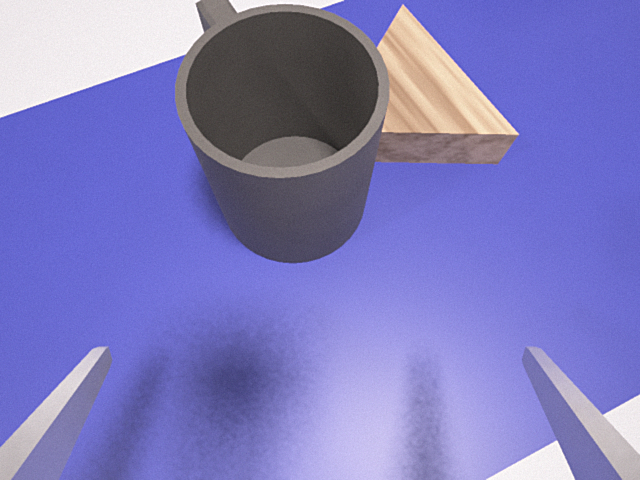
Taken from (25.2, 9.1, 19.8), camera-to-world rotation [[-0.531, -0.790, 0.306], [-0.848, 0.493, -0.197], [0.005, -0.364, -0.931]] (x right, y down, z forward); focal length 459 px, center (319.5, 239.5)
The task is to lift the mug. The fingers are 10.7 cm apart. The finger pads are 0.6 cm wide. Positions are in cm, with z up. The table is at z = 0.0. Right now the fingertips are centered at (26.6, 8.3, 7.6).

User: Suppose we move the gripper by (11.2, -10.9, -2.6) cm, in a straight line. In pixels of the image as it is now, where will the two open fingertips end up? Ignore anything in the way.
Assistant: (270, 0) and (517, 1)

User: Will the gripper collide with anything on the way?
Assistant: Yes

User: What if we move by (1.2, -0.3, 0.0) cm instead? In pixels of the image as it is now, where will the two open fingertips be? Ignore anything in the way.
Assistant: (103, 307) and (501, 307)

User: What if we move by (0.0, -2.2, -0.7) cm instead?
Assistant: (193, 314) and (572, 314)

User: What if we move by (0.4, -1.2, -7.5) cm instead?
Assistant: (209, 352) and (464, 352)
